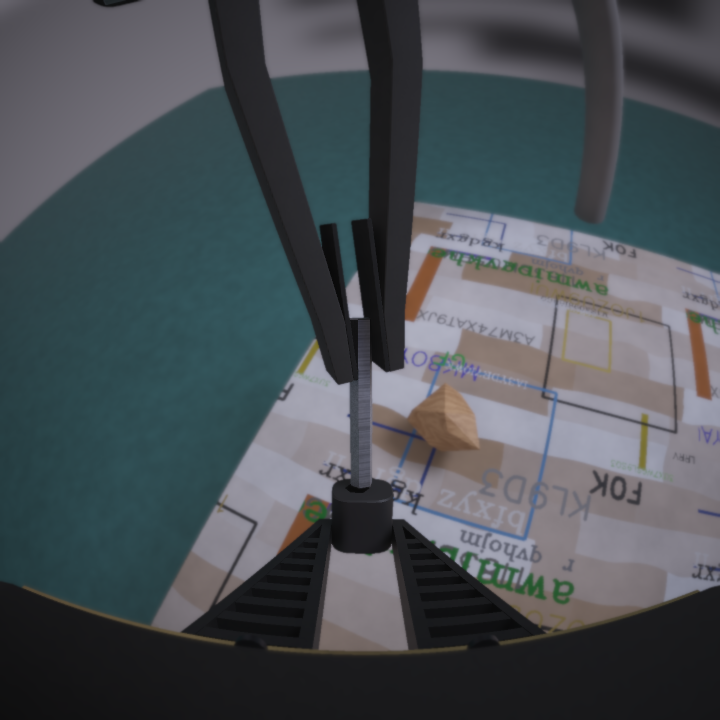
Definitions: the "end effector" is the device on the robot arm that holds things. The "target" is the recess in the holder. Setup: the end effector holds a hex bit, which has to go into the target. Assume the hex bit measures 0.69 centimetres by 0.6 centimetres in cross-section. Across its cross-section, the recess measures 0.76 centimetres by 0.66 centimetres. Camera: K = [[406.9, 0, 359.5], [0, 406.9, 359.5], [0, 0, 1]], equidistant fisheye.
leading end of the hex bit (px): (361, 484)
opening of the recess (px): (357, 488)
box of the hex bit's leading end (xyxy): [352, 480, 370, 488]
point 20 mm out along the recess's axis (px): (358, 425)
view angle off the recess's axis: 65°
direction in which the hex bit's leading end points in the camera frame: [0.01, 0.99, 0.15]
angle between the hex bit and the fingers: 13°
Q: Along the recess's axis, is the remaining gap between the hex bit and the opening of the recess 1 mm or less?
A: yes
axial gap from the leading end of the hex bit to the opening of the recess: 0.7 mm
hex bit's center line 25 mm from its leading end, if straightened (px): (362, 406)
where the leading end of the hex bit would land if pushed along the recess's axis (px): (361, 486)
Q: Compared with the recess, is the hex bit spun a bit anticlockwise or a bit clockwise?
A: anticlockwise
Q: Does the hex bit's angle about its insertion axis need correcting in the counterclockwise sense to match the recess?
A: No.
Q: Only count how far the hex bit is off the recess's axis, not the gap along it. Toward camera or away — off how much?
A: 1.3 mm away from the camera.
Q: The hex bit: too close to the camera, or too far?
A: Too far
